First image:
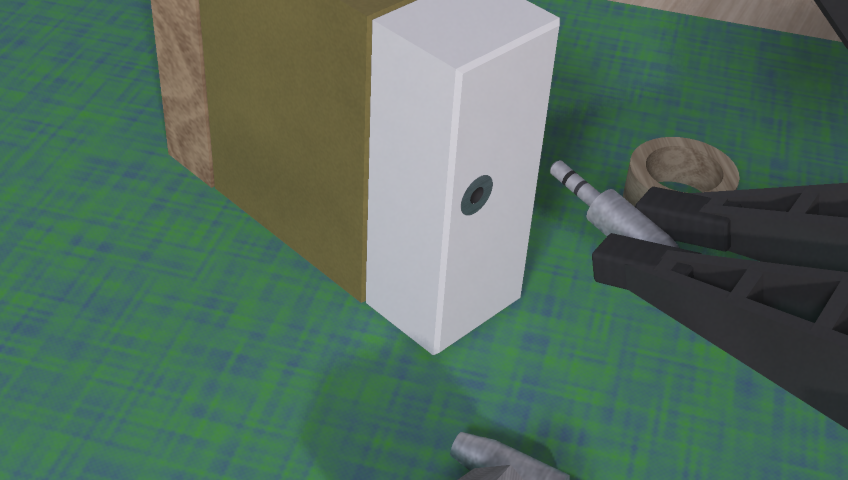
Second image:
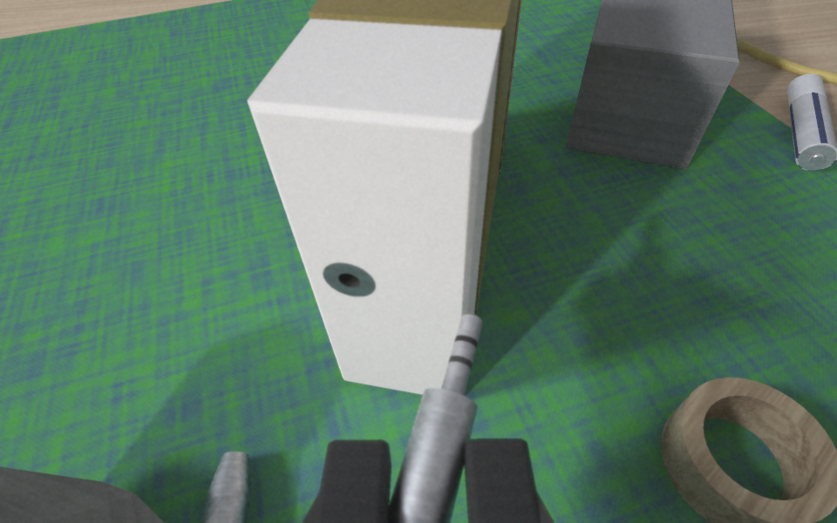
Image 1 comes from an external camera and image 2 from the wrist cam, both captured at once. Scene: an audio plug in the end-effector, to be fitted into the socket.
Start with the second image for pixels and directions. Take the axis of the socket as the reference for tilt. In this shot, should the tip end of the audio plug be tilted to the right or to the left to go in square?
It should be tilted to the left.

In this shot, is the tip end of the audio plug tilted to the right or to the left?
It's tilted to the right.

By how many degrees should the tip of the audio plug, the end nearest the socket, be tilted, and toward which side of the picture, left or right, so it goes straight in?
4° to the left

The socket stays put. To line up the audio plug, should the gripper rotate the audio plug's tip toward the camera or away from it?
Rotate the tip 6° away from the camera.

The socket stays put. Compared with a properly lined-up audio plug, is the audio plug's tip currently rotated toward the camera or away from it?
The tip is rotated 6° toward the camera.

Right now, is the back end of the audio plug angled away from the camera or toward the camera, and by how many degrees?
Away from the camera, 6 degrees

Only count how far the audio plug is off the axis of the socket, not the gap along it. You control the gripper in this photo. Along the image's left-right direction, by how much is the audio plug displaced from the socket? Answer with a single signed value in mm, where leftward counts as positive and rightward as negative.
-21.1 mm

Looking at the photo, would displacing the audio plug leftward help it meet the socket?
Yes
